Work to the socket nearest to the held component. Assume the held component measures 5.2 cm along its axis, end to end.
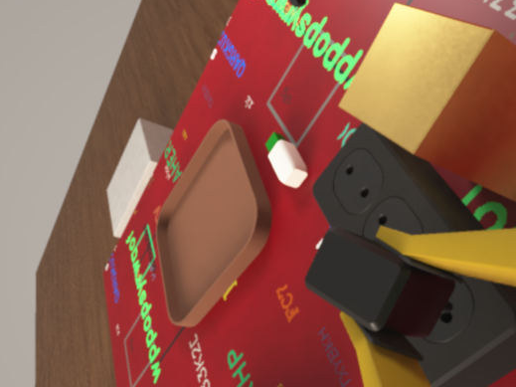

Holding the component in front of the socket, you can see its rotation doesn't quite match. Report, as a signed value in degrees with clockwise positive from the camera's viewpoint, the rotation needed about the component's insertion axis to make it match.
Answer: +26 degrees

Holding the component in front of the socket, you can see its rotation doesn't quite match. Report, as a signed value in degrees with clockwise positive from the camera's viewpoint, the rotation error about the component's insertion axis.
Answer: -26 degrees

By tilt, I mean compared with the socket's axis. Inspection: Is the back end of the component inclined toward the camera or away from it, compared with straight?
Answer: The back end is inclined 9° toward the camera.

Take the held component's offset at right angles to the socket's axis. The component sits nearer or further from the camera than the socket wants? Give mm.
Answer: Nearer, 5.9 mm.

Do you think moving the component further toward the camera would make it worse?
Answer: Yes

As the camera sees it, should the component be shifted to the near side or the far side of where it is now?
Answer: the far side
